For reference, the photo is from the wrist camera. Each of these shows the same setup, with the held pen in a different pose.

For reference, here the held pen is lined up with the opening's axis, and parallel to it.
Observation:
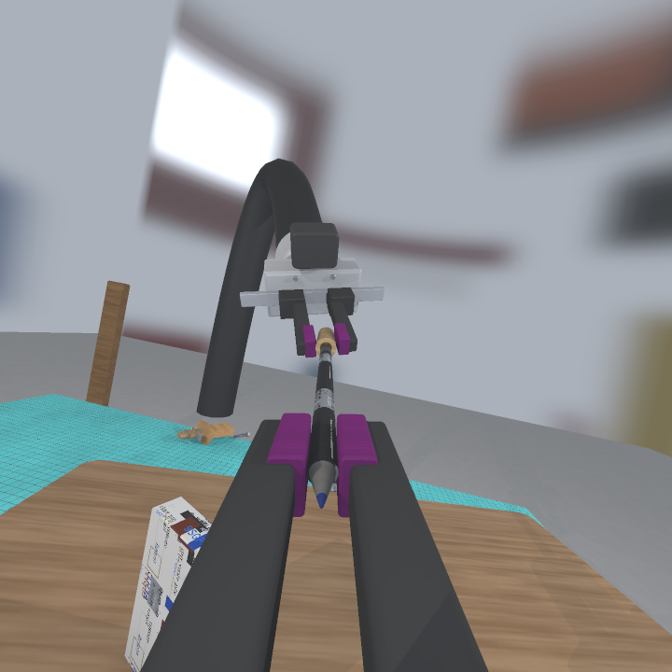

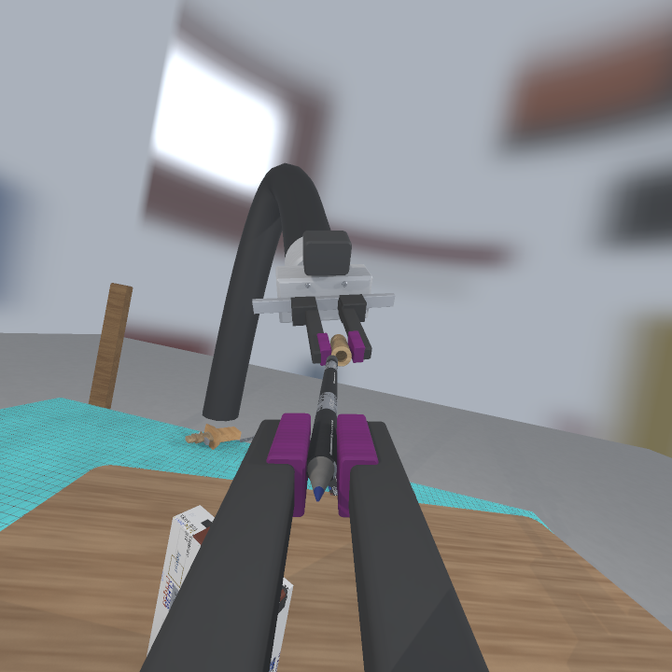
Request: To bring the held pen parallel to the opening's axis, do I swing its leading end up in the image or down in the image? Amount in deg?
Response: up, 3 degrees
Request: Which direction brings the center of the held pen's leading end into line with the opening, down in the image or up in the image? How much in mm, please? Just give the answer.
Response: 0 mm
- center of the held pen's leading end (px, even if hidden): (332, 360)
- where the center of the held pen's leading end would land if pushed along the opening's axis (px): (331, 356)
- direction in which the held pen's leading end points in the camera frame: [0.01, -0.12, 0.99]

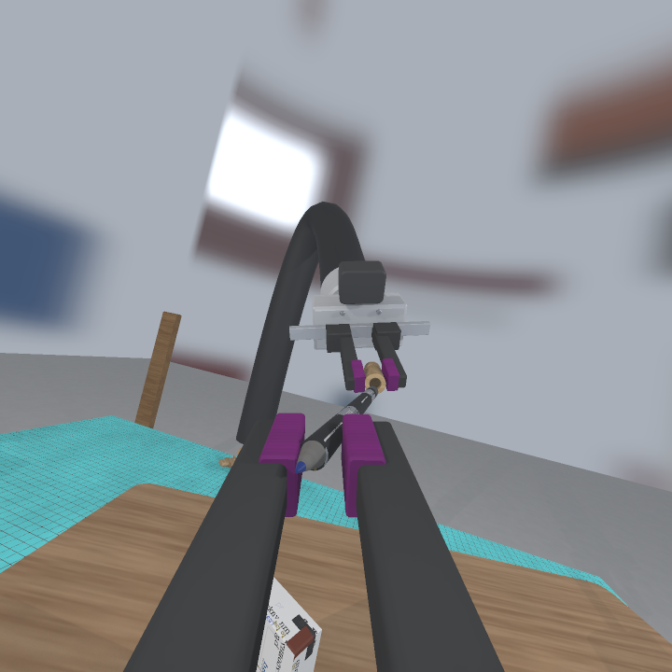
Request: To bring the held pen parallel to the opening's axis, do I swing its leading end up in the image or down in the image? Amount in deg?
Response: up, 8 degrees
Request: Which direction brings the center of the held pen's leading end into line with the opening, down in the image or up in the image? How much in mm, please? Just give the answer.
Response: up, 2 mm
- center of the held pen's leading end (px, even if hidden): (372, 391)
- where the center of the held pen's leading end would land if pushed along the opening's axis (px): (372, 387)
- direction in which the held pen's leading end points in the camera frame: [0.24, 0.07, 0.97]

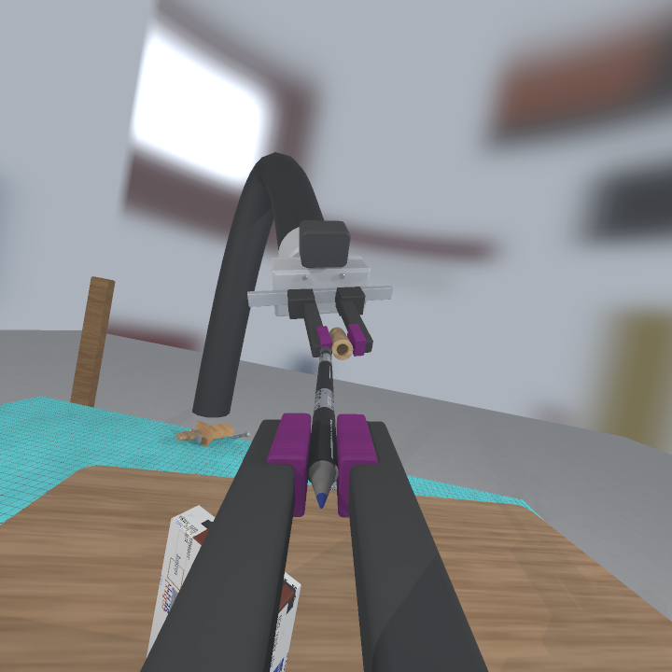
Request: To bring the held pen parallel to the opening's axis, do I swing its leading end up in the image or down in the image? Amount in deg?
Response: up, 1 degree
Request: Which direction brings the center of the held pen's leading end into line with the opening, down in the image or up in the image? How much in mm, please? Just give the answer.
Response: down, 1 mm
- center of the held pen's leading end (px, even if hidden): (325, 351)
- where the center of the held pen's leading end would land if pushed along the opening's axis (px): (325, 349)
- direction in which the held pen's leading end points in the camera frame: [-0.03, -0.17, 0.98]

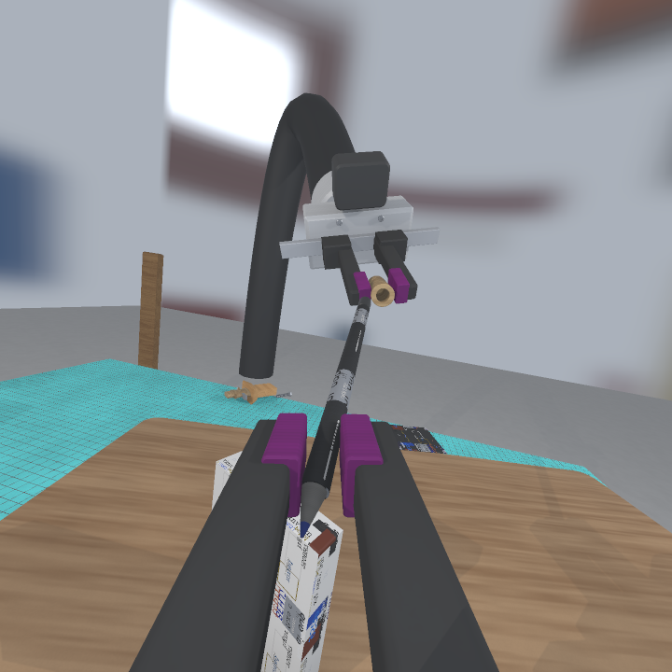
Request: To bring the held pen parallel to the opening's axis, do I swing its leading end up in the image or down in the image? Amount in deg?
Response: down, 11 degrees
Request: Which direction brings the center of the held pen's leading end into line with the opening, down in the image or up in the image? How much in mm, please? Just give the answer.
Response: up, 3 mm
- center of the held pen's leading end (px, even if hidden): (365, 301)
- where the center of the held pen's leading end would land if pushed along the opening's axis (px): (365, 300)
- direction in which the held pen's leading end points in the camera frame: [0.19, -0.47, 0.86]

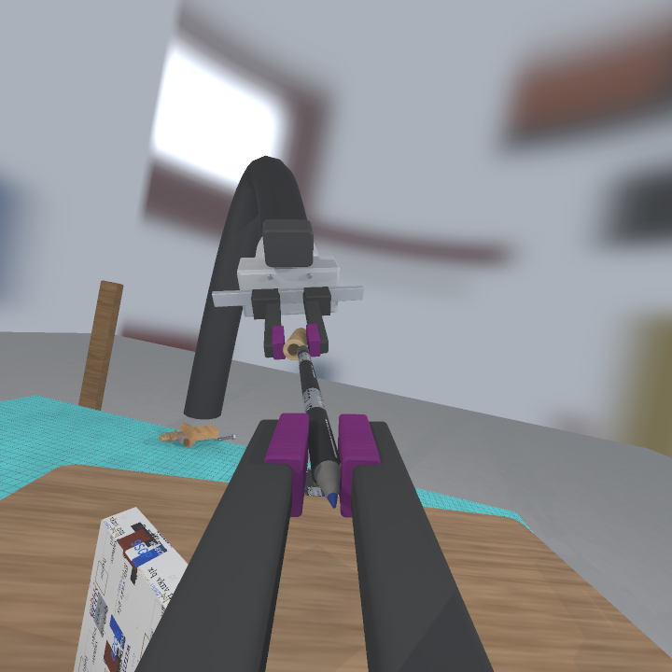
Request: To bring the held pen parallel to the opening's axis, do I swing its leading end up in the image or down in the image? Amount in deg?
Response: down, 1 degree
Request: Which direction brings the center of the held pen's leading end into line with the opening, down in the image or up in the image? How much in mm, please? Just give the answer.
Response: 0 mm
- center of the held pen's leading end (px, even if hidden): (302, 350)
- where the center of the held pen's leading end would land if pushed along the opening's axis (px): (303, 349)
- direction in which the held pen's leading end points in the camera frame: [-0.16, -0.18, 0.97]

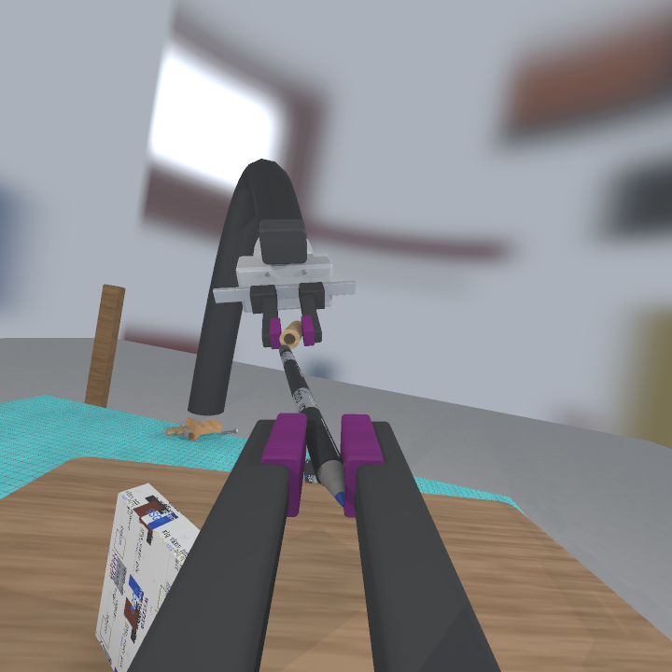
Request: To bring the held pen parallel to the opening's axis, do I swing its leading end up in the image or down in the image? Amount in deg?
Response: down, 1 degree
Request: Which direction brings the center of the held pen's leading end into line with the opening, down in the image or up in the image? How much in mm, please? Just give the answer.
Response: up, 3 mm
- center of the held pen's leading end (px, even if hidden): (284, 349)
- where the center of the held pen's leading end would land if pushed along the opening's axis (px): (289, 343)
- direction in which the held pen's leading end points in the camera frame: [-0.26, -0.19, 0.95]

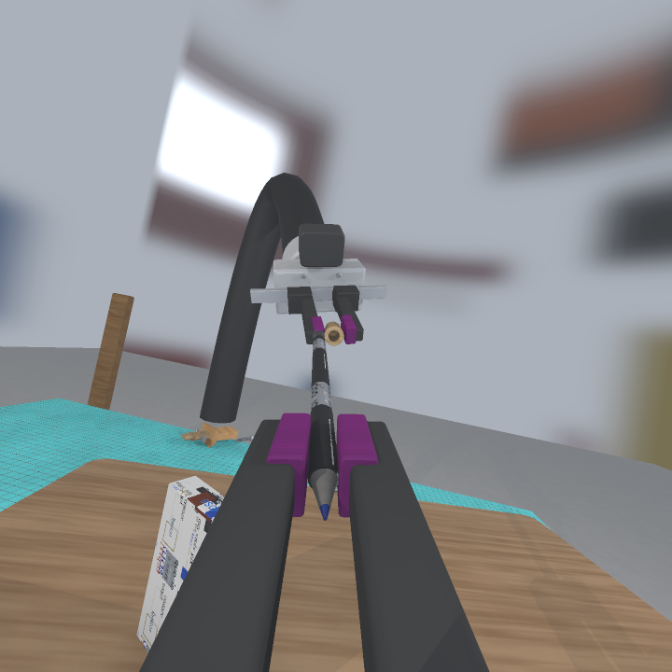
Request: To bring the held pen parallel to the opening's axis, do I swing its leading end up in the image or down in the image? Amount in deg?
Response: down, 9 degrees
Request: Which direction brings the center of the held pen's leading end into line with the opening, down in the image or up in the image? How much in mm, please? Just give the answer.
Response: down, 3 mm
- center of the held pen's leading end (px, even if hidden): (318, 335)
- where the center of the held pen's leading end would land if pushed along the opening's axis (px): (319, 331)
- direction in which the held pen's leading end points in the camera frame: [-0.07, -0.27, 0.96]
